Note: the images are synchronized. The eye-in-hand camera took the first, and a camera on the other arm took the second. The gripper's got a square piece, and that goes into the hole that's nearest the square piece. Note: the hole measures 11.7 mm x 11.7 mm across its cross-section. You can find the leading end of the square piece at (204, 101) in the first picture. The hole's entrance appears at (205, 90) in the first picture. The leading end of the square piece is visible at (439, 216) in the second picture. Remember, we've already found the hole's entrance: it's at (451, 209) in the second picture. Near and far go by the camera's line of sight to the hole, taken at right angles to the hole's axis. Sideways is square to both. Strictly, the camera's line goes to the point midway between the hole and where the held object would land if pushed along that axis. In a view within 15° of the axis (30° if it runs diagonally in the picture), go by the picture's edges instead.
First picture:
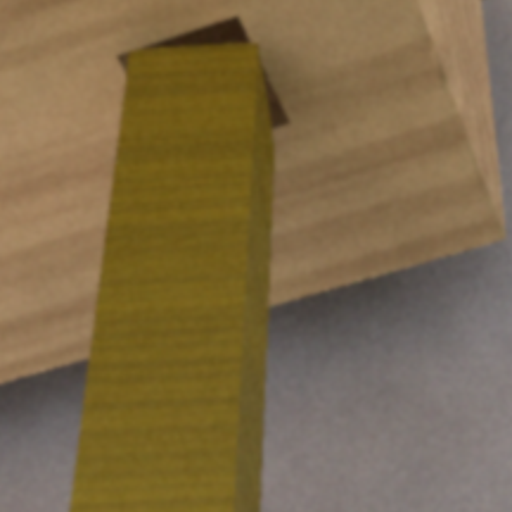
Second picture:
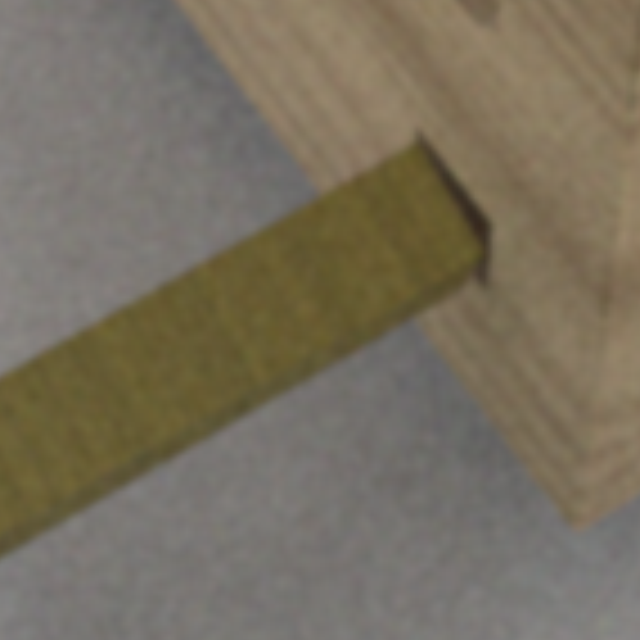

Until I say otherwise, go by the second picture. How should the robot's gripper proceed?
Twist the square piece 16° counterclockwise, as seen from its tail end. Then slide it straight in.
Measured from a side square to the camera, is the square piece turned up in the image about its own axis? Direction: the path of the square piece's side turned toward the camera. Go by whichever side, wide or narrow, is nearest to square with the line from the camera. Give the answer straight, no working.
Yes
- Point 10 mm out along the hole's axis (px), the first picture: (200, 161)
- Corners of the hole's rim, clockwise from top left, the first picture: (115, 55), (238, 15), (290, 123), (175, 159)
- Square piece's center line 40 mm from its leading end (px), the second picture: (37, 446)
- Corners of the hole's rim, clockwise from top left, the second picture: (415, 123), (493, 223), (487, 293), (412, 195)
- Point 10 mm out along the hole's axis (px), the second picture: (356, 265)
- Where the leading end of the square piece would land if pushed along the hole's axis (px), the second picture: (451, 209)
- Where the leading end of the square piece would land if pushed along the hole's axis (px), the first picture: (205, 92)
